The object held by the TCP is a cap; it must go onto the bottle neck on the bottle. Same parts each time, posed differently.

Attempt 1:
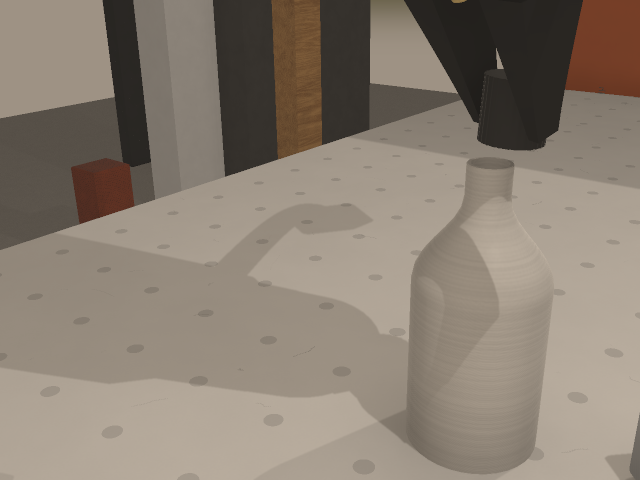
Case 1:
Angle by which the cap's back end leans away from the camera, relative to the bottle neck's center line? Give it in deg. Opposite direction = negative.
-0.5

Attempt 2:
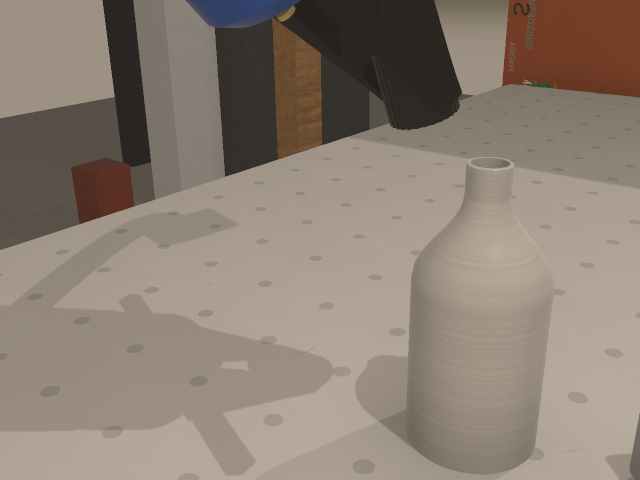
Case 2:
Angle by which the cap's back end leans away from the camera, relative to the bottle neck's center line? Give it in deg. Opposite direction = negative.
-8.8
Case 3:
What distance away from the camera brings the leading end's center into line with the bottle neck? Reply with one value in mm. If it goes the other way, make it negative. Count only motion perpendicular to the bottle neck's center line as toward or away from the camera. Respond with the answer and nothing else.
16.3
